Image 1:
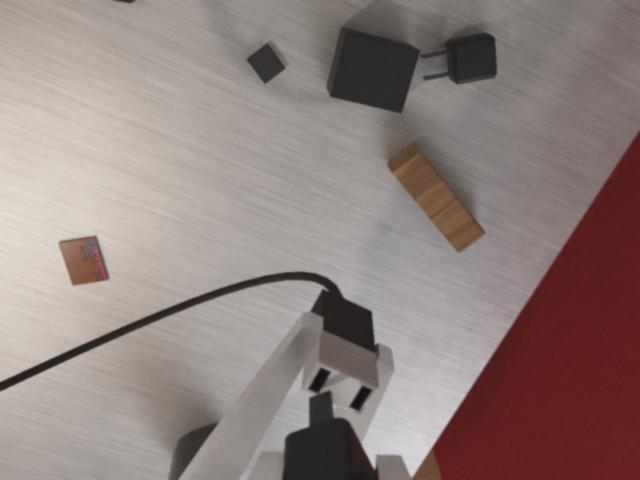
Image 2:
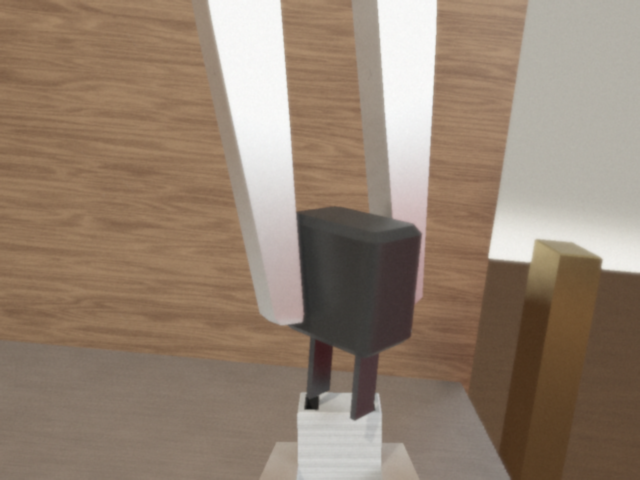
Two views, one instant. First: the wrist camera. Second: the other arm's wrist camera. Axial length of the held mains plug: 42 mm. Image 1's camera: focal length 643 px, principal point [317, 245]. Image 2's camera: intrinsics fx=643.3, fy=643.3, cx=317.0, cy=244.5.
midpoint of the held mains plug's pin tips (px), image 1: [329, 411]
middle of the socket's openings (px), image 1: [340, 389]
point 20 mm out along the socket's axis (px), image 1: [340, 437]
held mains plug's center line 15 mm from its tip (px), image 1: [331, 450]
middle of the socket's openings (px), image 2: [339, 402]
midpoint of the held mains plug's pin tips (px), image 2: [339, 405]
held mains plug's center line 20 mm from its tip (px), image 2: [346, 319]
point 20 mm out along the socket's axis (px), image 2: [339, 319]
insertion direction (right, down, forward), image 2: [0.01, 0.98, 0.21]
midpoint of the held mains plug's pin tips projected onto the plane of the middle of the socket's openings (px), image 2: [339, 415]
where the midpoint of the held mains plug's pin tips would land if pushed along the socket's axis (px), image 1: [329, 406]
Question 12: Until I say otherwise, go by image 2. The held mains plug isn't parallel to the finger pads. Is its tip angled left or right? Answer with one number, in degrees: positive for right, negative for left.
-3
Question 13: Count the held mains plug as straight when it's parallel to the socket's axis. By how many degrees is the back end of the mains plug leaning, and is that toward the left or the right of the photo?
4°, toward the right.
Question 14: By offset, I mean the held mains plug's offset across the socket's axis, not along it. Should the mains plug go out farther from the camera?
Yes
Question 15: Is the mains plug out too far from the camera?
No
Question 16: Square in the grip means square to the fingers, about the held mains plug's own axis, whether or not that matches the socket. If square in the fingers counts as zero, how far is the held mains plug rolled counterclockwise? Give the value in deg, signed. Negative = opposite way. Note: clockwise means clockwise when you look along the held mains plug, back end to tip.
23
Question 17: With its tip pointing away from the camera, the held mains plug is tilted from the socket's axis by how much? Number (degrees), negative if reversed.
2
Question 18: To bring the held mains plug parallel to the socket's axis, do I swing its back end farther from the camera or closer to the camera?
farther
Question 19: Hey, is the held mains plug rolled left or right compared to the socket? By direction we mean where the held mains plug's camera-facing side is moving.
left
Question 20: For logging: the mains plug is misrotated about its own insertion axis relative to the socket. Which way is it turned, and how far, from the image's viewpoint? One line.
clockwise 41 degrees
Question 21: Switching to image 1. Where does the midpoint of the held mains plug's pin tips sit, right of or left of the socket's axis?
left
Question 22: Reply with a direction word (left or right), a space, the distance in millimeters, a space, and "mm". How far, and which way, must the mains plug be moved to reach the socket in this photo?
right 2.8 mm
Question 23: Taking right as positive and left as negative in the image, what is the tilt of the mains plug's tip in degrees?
-3°
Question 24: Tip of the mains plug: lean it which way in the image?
Right
